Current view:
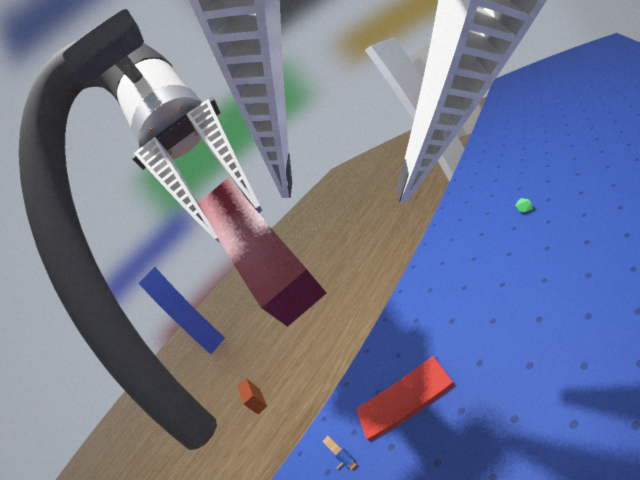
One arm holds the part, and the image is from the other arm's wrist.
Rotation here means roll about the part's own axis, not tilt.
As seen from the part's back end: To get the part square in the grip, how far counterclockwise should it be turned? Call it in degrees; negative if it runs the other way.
4.1
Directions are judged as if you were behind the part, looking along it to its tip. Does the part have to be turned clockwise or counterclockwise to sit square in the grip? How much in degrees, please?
Counterclockwise, 4.1°
